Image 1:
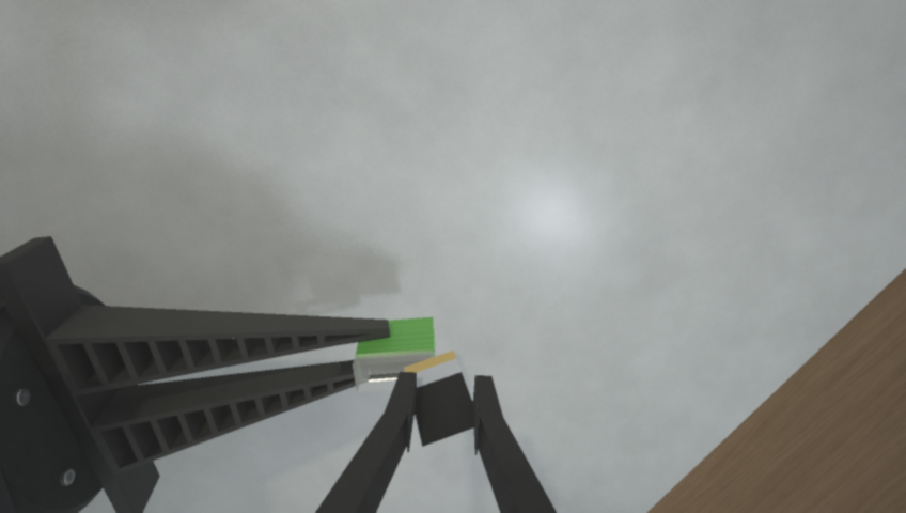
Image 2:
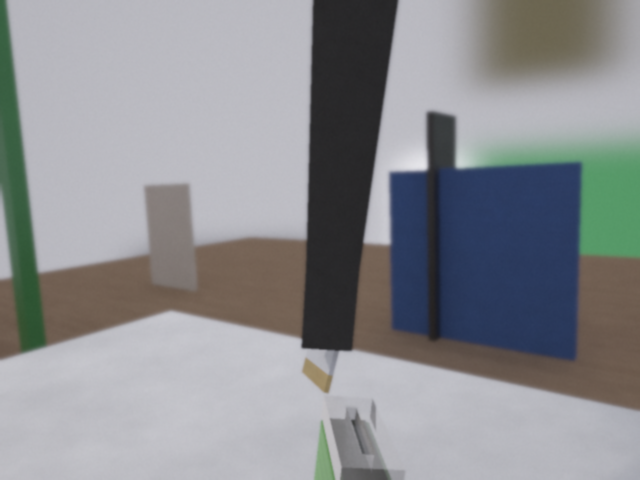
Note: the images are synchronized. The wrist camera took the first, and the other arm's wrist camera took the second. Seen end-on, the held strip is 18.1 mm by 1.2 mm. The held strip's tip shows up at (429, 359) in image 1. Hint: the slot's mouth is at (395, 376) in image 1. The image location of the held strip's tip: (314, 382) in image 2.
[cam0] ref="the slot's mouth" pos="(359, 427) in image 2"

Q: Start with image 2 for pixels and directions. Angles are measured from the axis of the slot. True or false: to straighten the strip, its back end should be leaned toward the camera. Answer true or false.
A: true
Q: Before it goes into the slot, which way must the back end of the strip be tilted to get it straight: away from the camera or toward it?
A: The back end must be tilted 13° toward the camera.
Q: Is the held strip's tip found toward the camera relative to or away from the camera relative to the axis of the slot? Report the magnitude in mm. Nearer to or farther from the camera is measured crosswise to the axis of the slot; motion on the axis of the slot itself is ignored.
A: away, 11.0 mm
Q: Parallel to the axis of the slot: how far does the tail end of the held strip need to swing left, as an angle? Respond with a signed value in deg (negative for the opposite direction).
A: 7
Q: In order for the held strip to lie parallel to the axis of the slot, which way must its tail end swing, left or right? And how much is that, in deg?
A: left, 7 deg
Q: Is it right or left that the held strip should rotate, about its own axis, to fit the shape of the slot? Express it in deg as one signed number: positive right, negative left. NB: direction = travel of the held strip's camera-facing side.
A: -10
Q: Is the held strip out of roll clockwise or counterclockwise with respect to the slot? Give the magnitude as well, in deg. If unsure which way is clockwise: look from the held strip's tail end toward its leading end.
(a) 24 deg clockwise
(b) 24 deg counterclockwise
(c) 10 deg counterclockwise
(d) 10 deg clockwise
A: c
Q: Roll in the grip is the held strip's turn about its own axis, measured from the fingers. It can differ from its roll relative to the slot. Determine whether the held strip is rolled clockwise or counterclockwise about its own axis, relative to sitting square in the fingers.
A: counterclockwise
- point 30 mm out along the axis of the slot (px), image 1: (388, 441)
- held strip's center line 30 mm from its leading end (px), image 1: (451, 433)
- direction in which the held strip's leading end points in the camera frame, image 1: [-0.26, -0.53, 0.81]
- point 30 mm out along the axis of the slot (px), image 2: (376, 291)
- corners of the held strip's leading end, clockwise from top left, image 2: (301, 372), (305, 373), (328, 393), (323, 392)
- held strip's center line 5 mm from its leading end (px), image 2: (319, 361)
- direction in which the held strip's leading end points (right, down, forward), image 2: [-0.25, 0.96, -0.09]
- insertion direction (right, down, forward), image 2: [-0.11, 0.99, 0.12]
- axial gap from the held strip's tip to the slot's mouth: 3.8 mm
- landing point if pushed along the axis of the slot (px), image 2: (312, 397)
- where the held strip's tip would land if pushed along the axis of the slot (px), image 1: (429, 353)
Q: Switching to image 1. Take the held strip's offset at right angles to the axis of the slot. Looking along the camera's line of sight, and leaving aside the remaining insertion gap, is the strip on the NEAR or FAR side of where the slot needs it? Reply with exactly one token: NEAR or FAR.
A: NEAR
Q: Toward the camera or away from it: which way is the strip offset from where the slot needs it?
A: Toward
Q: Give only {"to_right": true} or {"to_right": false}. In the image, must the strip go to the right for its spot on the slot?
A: {"to_right": false}
